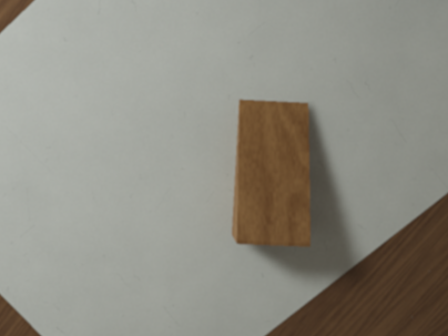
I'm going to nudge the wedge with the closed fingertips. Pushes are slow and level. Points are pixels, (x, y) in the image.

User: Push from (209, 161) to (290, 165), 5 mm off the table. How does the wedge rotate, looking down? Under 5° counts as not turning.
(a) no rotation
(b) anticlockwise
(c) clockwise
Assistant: c

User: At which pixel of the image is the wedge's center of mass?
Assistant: (270, 190)

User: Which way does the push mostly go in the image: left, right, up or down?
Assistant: right
